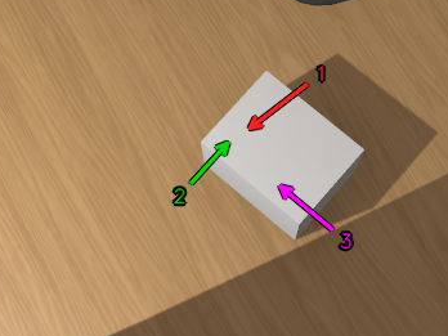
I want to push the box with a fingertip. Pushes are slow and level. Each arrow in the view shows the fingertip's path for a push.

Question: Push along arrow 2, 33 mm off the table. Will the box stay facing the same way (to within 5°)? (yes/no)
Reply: no
